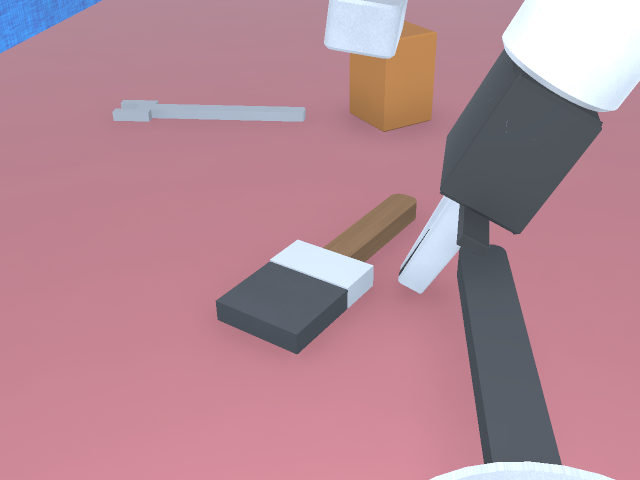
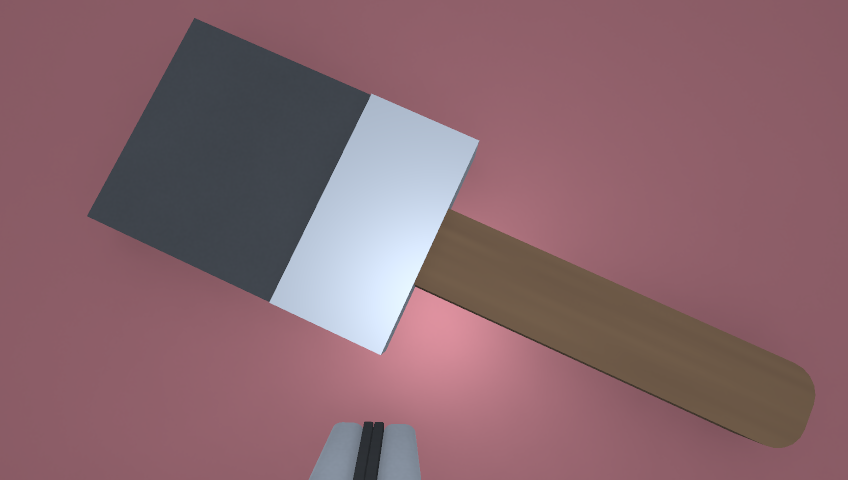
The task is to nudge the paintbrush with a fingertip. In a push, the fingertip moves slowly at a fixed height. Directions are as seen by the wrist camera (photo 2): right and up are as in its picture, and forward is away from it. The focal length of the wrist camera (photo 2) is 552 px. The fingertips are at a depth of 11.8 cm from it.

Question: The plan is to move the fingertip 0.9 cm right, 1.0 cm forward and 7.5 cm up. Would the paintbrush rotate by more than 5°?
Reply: No
